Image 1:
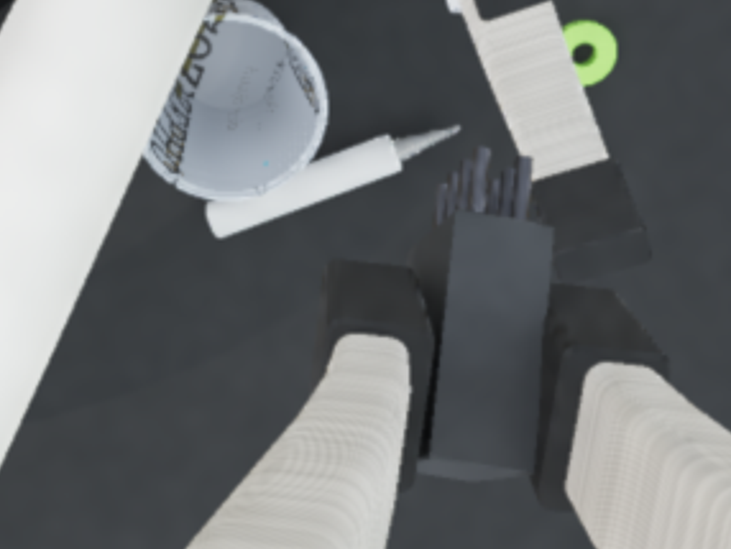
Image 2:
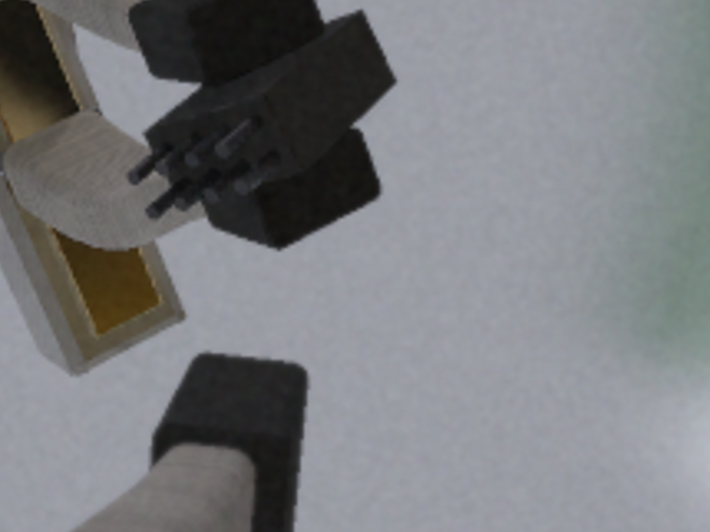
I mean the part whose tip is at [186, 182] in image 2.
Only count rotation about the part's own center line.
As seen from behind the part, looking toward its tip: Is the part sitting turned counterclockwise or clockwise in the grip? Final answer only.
clockwise
